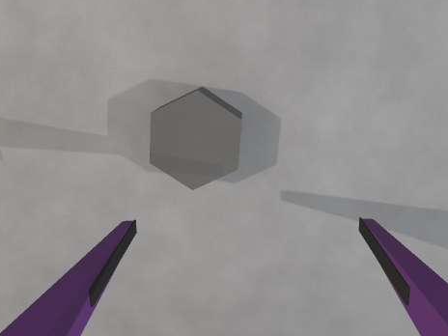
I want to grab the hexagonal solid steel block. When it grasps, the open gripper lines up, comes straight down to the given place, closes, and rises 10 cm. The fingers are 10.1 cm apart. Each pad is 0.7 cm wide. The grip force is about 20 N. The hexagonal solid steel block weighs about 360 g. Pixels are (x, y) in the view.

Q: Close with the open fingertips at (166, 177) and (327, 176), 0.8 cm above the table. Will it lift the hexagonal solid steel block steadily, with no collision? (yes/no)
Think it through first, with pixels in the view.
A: Way in: clear.
The fingers overlap it by 1.1 cm from their tips.
They only catch its edge, so the first finger pushes it aside.
Answer: no
